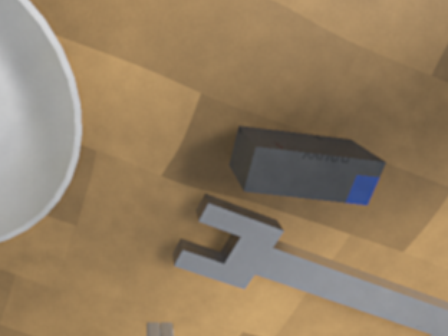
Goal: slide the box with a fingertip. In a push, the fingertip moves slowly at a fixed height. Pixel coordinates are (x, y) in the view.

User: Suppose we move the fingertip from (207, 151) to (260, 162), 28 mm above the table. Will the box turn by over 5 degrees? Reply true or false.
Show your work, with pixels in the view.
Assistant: In the view, it goes mostly right.
The center of mass is at (300, 163). Projected to the push's height, it's at (308, 171).
The push's line passes through the center of mass.
Pushing right, through the center of mass, slides it with almost no turn.
Answer: false
